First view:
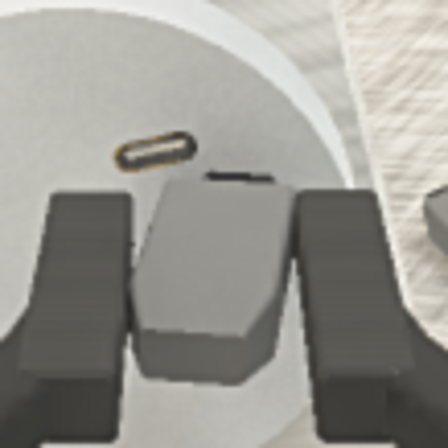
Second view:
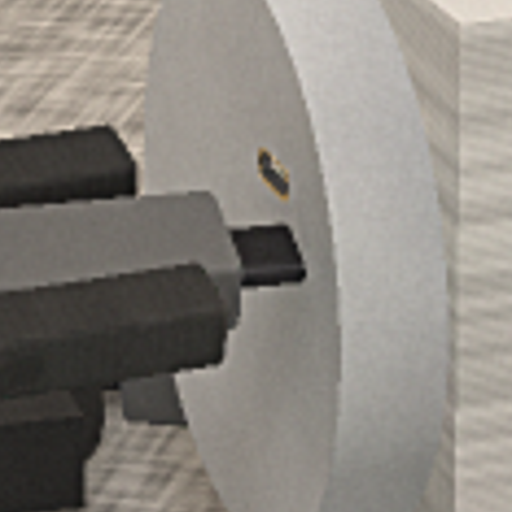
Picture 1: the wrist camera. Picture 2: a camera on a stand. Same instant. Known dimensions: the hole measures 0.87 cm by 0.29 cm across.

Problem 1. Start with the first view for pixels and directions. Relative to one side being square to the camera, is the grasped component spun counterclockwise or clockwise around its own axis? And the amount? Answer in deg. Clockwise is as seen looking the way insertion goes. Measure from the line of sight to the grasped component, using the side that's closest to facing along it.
Counterclockwise, 13 deg

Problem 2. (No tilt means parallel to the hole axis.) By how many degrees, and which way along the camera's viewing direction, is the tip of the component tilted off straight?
2° toward the camera

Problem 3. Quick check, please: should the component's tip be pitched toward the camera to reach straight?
No

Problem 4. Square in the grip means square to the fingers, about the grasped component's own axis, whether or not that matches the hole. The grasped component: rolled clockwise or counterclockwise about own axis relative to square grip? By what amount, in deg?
0 deg

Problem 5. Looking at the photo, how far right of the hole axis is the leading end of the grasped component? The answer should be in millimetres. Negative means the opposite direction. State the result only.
+9.5

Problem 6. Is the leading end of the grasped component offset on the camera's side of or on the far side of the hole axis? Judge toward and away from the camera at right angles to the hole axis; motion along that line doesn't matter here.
Far side

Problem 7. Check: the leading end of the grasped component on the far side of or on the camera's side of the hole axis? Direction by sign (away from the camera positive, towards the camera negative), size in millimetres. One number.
+2.0

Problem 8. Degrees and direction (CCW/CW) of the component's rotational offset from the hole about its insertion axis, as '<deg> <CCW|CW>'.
15 CW

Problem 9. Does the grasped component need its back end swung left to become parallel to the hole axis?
No
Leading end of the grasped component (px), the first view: [239, 182]
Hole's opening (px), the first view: [155, 152]
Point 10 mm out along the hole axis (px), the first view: [147, 193]
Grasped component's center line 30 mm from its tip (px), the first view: [198, 331]
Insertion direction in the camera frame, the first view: [0.05, -0.47, 0.88]
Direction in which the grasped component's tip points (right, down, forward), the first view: [0.14, -0.49, 0.86]
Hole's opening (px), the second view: [273, 174]
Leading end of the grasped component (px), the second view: [296, 252]
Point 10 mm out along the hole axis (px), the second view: [177, 185]
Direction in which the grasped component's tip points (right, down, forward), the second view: [0.97, -0.09, 0.22]
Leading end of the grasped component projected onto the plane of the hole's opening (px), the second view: [301, 252]
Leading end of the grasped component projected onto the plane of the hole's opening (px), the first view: [239, 180]

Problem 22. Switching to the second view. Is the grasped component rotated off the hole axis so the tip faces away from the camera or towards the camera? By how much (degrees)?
Towards, 5 deg

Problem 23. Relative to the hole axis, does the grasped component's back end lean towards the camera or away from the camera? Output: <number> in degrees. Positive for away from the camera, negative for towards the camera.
+5
